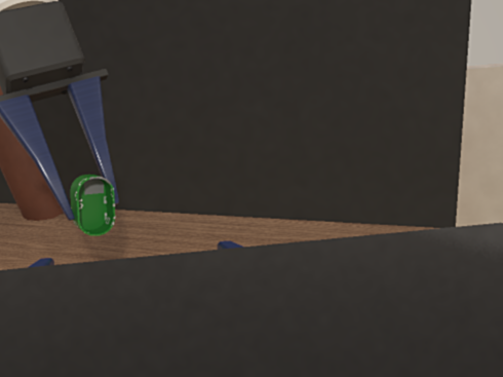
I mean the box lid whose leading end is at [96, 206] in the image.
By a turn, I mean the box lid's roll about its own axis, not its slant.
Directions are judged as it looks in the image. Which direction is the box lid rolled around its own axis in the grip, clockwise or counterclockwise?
clockwise
